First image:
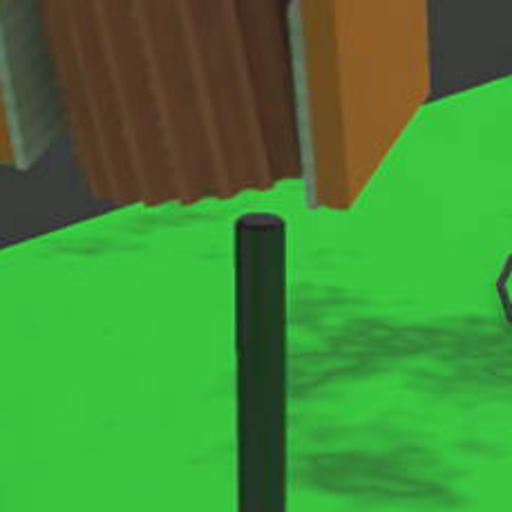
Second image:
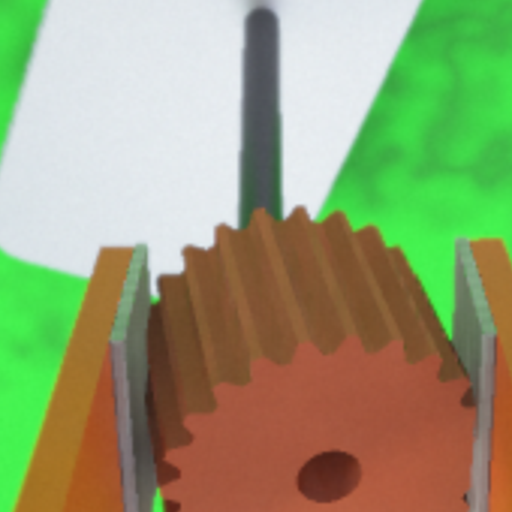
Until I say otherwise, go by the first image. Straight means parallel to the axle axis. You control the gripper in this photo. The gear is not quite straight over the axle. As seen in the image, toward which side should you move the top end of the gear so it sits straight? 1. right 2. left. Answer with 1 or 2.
1

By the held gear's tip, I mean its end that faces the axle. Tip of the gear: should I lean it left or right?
Left.

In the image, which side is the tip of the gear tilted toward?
Right

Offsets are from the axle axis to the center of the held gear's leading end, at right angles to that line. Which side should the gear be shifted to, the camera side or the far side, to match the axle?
The far side, 1.2 mm.

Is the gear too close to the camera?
Yes.

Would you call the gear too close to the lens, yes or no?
Yes

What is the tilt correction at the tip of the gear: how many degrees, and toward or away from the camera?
2° toward the camera

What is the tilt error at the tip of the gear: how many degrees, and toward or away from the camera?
2° away from the camera

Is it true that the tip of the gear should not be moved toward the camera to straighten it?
No

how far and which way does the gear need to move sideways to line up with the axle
3.1 mm right
